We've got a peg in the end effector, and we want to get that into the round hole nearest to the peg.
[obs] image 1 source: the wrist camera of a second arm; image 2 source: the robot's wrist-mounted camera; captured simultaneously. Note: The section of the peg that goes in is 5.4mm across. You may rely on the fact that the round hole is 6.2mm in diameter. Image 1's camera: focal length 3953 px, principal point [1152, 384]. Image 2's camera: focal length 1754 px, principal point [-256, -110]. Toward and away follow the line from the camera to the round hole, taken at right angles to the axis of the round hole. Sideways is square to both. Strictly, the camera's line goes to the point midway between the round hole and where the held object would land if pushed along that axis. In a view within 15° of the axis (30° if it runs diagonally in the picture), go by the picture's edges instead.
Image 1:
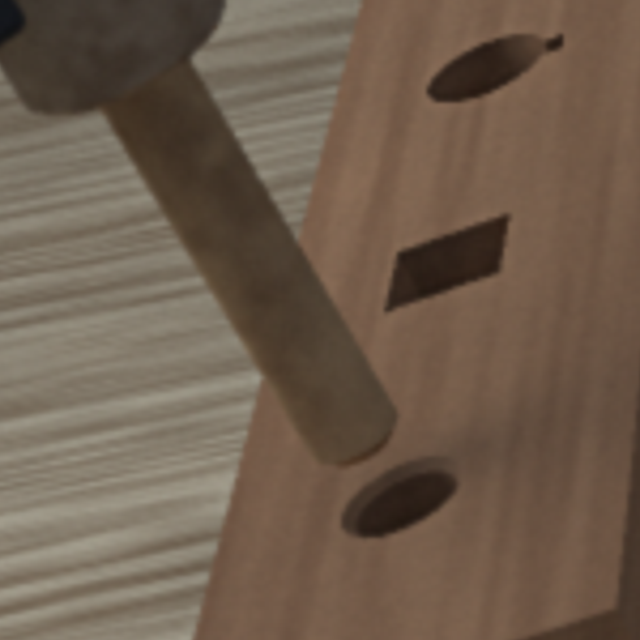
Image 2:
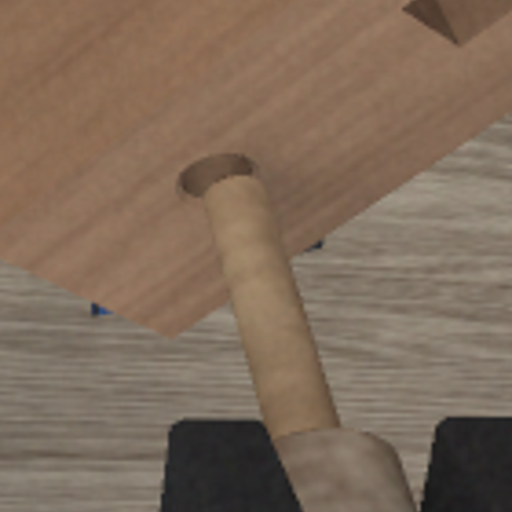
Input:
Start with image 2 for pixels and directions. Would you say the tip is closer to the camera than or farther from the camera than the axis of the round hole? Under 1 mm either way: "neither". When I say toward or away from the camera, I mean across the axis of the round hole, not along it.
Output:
closer
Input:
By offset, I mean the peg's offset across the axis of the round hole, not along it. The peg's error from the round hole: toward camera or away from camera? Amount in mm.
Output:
Toward camera, 2.2 mm.
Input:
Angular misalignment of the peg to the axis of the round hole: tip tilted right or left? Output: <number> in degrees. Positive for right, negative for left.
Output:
+1
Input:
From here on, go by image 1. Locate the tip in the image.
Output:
[361, 446]
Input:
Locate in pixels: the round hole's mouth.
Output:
[401, 496]
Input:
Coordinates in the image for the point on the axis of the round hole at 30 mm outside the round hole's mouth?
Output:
[155, 46]
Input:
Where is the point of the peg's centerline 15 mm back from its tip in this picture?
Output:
[233, 232]
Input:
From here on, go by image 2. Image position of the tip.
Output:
[232, 188]
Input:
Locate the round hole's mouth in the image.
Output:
[217, 181]
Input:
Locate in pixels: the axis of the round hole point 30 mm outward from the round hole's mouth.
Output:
[319, 495]
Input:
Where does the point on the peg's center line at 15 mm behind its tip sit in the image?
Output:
[276, 336]
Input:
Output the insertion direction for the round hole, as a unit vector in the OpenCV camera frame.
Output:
[-0.05, -0.66, 0.75]
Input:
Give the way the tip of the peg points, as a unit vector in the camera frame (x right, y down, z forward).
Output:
[-0.02, -0.65, 0.76]
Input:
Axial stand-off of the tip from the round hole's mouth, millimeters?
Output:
2.8 mm
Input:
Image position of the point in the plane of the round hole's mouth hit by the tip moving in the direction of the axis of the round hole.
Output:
[224, 163]
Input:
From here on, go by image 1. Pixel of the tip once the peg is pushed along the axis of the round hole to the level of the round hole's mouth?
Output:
[383, 485]
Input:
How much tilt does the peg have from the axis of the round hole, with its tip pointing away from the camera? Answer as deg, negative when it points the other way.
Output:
0
